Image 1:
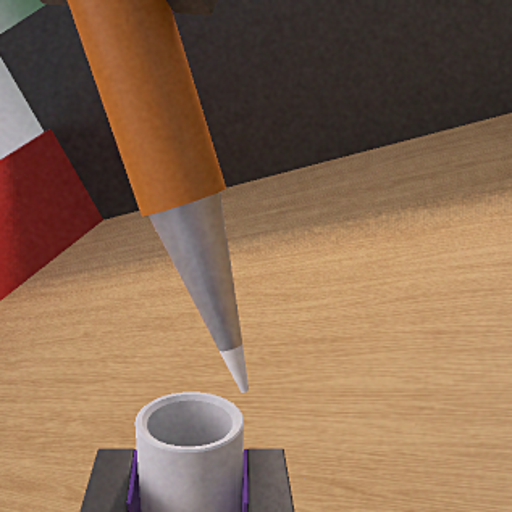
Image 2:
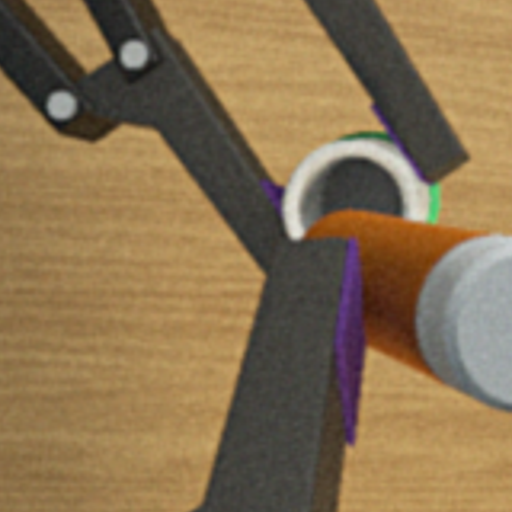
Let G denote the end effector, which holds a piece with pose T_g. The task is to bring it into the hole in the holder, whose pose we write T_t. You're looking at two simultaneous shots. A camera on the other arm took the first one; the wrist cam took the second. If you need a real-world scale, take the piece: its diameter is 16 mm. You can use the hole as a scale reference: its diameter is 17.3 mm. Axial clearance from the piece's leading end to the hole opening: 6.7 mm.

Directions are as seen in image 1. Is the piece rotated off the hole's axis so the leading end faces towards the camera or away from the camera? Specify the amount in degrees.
13° towards

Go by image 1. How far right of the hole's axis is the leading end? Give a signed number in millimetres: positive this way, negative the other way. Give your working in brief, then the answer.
Leading end at (245, 390), hole at (189, 419)
Gap along the axis ≈ 6.7 mm
Pushed straight in, it lands at (244, 419)
Its miss has a component of 54.6 px right
Scale that way ≈ 4.99 px/mm
Offset = 54.6 / 4.99 = 10.9 mm
Final answer: +10.9

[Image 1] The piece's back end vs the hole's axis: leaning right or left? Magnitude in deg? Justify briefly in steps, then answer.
Leading end at (245, 390)
50 mm back along its center line: (161, 133)
If it were straight, that would be at (251, 125)
The difference has a component of 91.2 px left
At about 5.96 px/mm, that's 91.2 / 5.96 = 15.3 mm
Its back end leans asin(15.3 / 50) = 18° that way, so its leading end points right
Final answer: 18° left
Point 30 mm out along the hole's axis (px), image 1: (186, 279)
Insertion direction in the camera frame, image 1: [-0.01, 0.85, 0.52]
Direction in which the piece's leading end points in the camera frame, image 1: [0.30, 0.90, 0.31]
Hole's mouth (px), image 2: (350, 207)
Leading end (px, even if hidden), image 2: (288, 250)
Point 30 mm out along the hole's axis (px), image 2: (324, 219)
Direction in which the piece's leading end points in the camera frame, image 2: [-0.36, 0.00, 0.93]
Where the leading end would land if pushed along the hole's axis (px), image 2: (295, 247)
